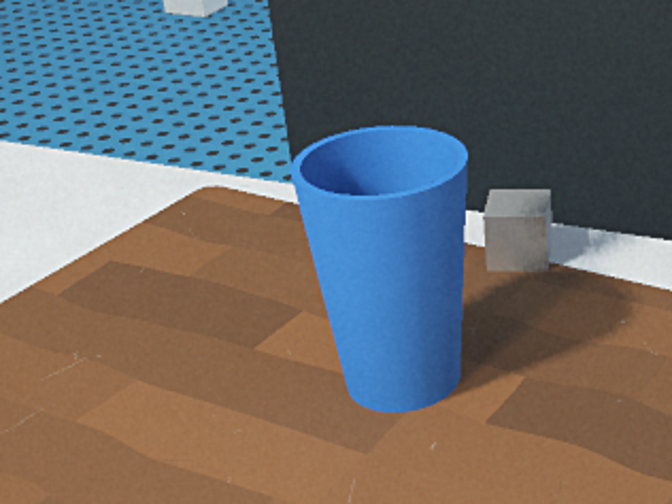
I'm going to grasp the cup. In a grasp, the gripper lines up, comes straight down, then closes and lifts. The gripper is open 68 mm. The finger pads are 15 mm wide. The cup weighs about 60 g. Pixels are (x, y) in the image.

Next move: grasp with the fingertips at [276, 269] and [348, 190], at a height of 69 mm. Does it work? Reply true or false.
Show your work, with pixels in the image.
Way in: clear.
The fingers overlap it by 32 mm from their tips.
They meet a corner or a slope.
That's too steep for friction to hold.
Answer: false
